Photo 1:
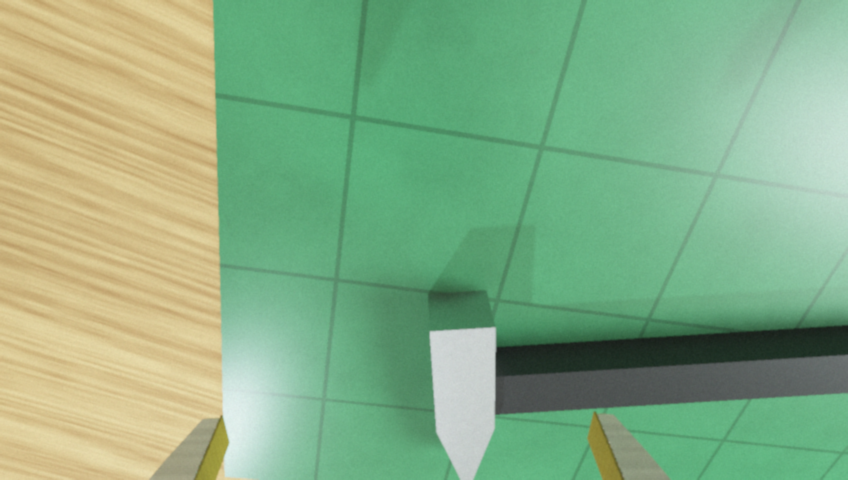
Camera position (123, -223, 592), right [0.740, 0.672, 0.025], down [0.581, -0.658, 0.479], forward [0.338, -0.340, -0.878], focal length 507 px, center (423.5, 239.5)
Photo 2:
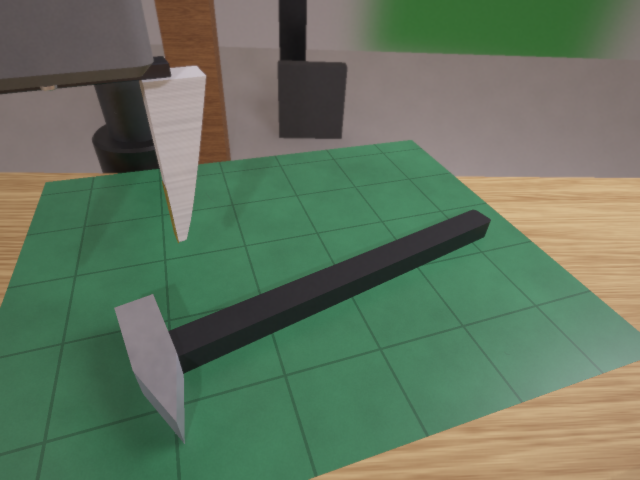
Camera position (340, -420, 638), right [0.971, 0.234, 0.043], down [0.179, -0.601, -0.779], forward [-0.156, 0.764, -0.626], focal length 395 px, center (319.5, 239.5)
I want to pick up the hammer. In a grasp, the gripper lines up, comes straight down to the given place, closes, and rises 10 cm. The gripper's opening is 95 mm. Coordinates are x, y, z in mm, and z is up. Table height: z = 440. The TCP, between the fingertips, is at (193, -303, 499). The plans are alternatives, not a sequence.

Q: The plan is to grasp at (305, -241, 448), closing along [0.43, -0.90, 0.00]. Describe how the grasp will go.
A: It swings in the fingers, since they grip too far from its center of mass.

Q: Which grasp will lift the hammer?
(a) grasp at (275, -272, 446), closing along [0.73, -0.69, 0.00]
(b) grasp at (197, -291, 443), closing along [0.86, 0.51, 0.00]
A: (a)

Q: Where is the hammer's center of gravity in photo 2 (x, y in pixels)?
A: (195, 337)

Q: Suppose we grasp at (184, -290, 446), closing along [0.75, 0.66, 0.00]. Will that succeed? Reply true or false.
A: false

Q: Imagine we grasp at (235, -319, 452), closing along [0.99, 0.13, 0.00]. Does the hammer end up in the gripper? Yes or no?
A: Yes

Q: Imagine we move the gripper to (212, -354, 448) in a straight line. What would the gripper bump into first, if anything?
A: The hammer
